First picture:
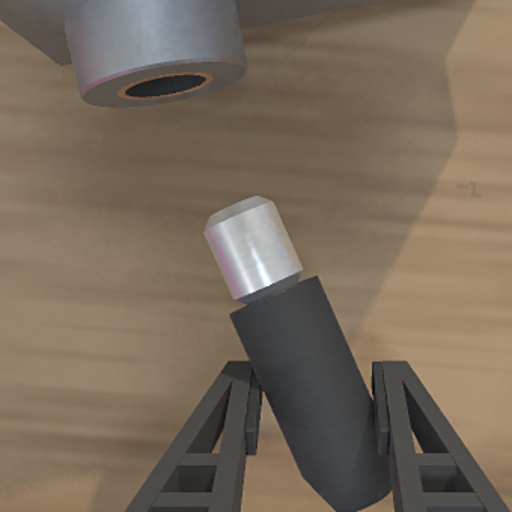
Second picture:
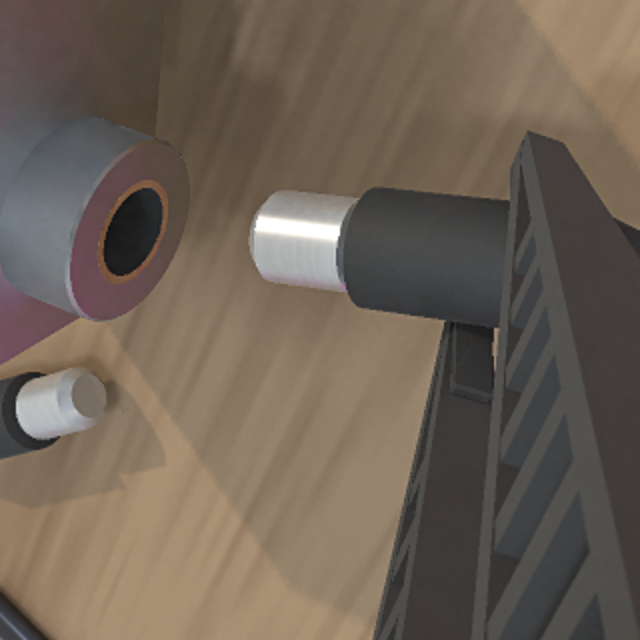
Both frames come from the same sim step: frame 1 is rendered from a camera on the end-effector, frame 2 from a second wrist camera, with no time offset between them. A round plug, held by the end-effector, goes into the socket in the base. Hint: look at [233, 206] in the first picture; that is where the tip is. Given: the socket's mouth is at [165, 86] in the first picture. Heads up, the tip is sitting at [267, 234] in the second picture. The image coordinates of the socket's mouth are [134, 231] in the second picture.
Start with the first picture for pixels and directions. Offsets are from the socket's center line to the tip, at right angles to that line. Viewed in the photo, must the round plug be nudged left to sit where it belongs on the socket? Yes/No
Yes
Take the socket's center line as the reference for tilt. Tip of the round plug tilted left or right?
Left
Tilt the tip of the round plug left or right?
Right
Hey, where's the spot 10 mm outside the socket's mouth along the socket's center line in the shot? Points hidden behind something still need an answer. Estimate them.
[180, 155]
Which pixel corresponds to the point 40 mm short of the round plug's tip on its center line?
[344, 454]
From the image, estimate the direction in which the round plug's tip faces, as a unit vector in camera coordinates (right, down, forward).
[-0.40, -0.91, -0.09]
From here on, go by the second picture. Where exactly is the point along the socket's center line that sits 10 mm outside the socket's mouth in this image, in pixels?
[200, 257]
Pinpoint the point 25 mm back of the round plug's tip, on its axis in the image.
[459, 258]
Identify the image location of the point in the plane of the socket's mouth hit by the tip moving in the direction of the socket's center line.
[138, 187]
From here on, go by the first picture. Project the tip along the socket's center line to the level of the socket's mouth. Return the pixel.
[207, 78]
